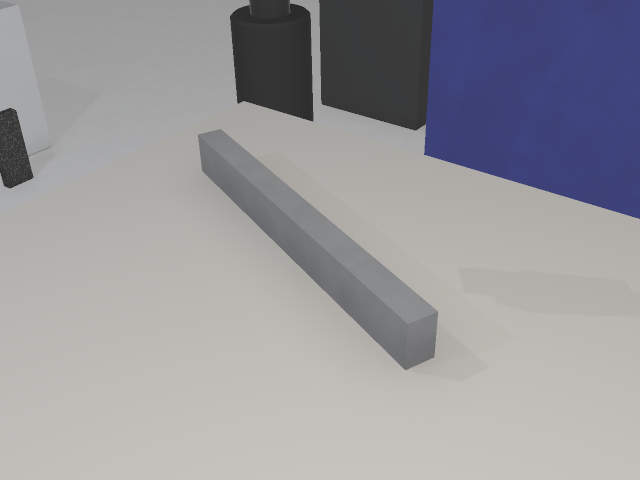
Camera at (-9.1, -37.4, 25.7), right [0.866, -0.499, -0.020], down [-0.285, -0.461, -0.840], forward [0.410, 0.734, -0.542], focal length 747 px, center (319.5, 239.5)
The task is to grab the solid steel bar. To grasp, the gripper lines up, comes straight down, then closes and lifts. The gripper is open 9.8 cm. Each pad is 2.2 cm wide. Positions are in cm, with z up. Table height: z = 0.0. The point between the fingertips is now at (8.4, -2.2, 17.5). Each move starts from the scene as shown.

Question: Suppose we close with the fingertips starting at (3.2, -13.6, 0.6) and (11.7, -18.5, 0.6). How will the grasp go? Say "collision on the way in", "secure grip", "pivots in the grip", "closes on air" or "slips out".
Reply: slips out

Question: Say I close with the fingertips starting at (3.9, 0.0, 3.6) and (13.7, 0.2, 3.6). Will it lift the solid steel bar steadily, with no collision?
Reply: No

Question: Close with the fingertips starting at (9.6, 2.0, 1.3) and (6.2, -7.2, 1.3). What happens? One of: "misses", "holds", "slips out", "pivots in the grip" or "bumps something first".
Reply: bumps something first

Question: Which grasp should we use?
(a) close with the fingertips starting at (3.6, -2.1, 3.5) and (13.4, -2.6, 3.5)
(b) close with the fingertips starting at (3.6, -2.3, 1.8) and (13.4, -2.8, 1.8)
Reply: (b)

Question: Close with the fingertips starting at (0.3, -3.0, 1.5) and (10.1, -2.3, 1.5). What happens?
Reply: It's held firmly, and lifts cleanly.

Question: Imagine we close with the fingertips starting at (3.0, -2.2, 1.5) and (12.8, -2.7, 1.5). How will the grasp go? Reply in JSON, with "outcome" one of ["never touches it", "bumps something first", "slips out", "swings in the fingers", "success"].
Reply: {"outcome": "success"}
